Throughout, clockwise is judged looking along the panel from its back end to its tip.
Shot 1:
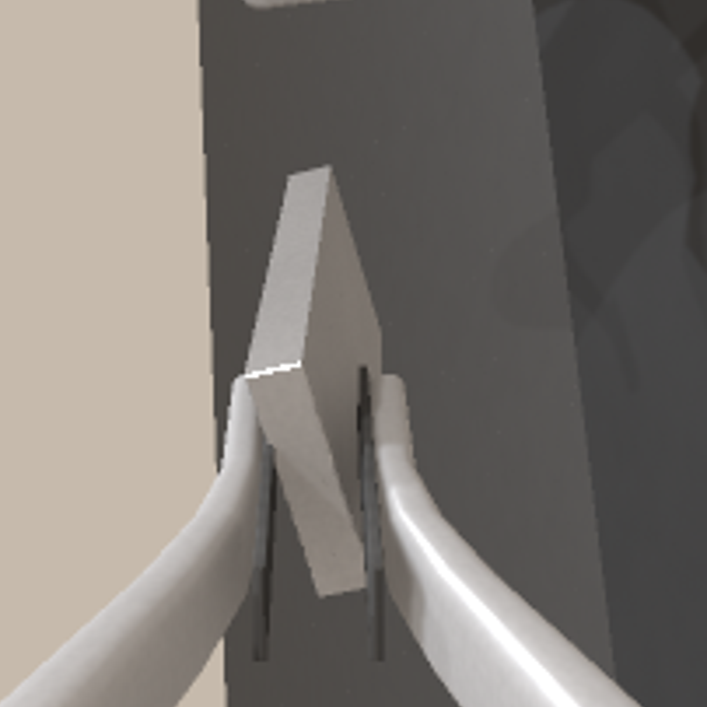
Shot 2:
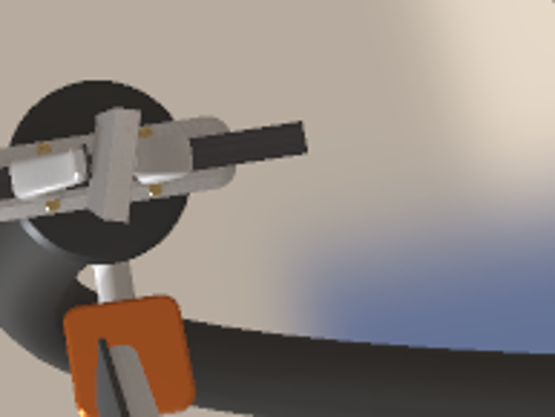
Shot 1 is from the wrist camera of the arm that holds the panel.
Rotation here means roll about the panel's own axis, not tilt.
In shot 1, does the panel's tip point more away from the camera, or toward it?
away
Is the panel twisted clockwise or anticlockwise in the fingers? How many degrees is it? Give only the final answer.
anticlockwise, 16 degrees
